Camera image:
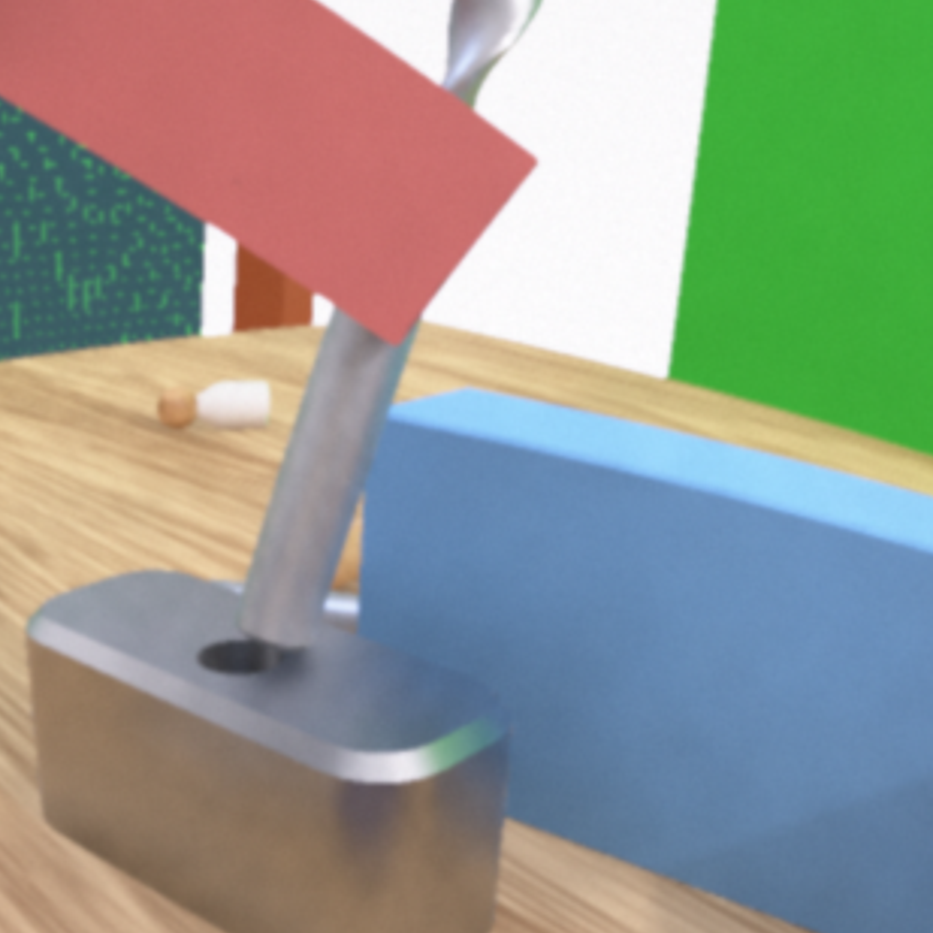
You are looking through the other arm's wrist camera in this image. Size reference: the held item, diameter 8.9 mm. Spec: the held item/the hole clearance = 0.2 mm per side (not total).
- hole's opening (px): (239, 656)
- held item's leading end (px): (271, 638)
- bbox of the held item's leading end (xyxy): [239, 625, 303, 651]
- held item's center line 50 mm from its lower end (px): (425, 179)
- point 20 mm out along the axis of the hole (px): (241, 471)
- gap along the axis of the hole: 1.4 mm
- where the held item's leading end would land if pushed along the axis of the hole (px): (271, 649)
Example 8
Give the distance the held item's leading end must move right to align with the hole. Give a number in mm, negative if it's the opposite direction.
-3.4
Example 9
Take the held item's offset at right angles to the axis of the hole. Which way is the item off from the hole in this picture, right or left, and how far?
Right, 3.4 mm
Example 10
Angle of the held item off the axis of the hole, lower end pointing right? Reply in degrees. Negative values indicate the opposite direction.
-16
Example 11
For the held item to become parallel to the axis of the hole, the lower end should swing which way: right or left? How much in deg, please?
right, 16°
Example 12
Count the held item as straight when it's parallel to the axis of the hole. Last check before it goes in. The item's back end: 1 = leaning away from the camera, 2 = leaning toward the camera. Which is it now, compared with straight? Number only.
1
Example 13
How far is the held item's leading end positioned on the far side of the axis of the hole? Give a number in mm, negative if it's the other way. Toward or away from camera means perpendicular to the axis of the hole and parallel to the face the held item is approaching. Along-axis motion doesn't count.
+1.7
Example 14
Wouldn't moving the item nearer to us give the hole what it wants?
Yes
